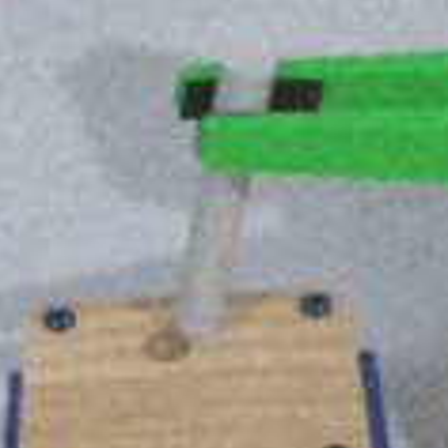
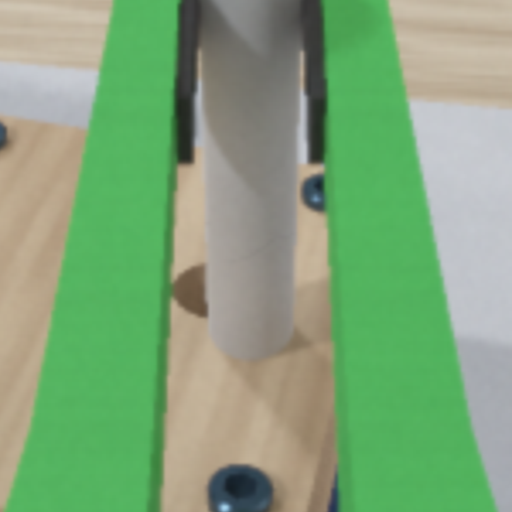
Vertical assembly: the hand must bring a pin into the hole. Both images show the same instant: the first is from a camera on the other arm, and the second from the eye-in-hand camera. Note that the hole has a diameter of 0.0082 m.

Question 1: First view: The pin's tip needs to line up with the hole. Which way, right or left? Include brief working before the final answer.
Lower end at (195, 322), hole at (166, 346)
Gap along the axis ≈ 1.0 mm
Pushed straight in, it lands at (196, 327)
Its miss has a component of 31.1 px right
Scale that way ≈ 6.18 px/mm
Offset = 31.1 / 6.18 = 5.0 mm
=> left
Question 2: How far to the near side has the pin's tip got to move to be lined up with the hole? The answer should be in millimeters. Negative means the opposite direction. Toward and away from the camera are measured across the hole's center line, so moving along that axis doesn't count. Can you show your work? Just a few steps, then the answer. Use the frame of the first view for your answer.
The first view: lower end at (195, 322), hole at (166, 346)
The second view: lower end at (250, 324), hole at (214, 290)
Let g be the gap along the axis, d the offset away from the first view's camera, and s the offset to the right in the first view
s ≈ 5.0 mm
In the first view it looks 3.5 mm out along the axis: 0.78 g + 0.63 d - 0.01 s = 3.5
In the second view it looks 3.5 mm across the axis (right is positive): 0.98 d - 0.18 s = 3.5
Solving: g = 0.9 mm, d = 4.5 mm
=> 4.5
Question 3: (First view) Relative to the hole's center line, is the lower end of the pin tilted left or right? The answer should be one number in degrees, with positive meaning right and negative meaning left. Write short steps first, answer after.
Lower end at (195, 322)
30 mm back along its center line: (226, 172)
If it were straight, that would be at (186, 170)
The difference has a component of 40.3 px right
At about 6.49 px/mm, that's 40.3 / 6.49 = 6.2 mm
Its top leans asin(6.2 / 30) = 12° that way, so its lower end points left
=> -12
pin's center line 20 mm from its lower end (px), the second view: (250, 176)
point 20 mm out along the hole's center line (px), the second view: (222, 116)
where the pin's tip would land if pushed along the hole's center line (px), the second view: (250, 332)
